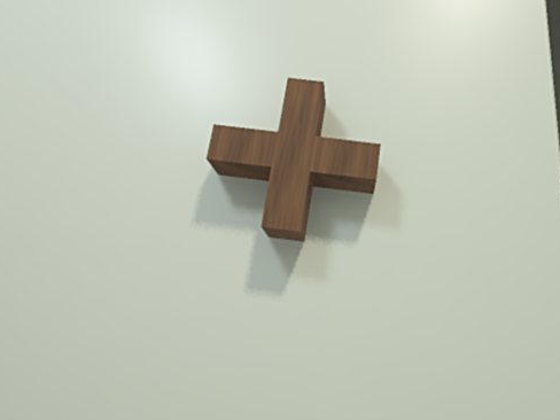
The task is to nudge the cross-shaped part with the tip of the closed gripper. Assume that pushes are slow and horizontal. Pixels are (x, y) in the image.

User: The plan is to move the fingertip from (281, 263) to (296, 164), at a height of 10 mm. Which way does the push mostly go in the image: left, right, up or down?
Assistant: up

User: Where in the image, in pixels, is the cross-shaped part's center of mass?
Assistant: (296, 160)

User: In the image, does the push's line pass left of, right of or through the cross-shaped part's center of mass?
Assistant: Through it

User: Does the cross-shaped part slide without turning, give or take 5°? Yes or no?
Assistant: Yes
